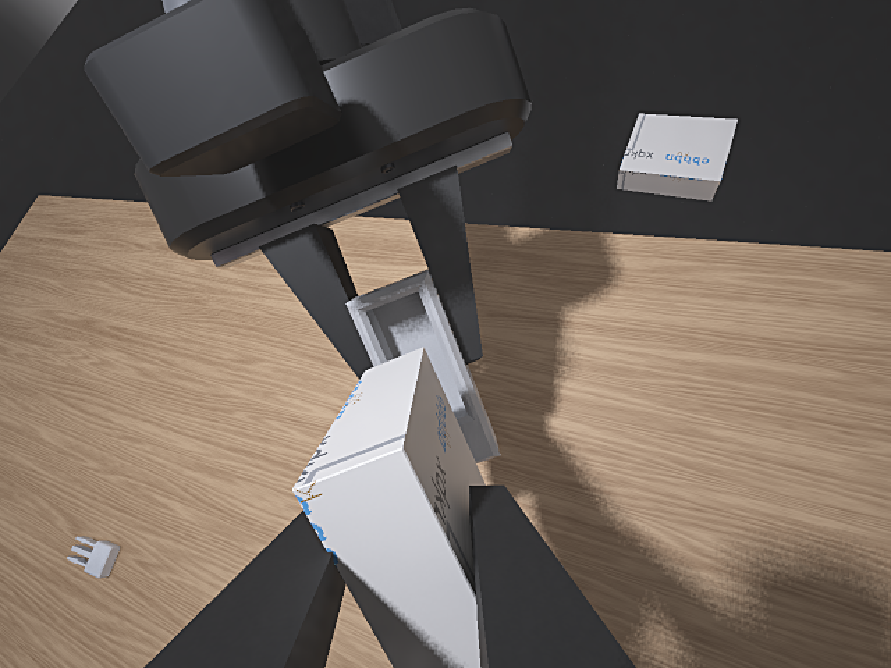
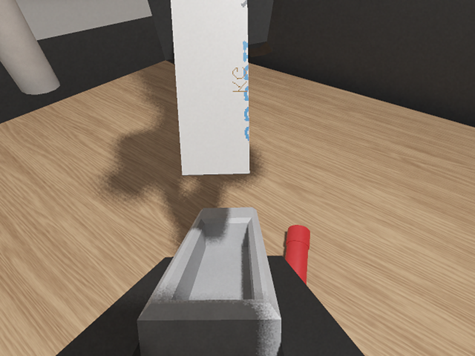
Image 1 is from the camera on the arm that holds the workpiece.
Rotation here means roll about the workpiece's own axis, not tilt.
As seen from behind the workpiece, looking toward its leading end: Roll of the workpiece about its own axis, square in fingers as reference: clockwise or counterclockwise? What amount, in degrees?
22° counterclockwise
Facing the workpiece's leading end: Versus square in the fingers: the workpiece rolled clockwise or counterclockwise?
clockwise
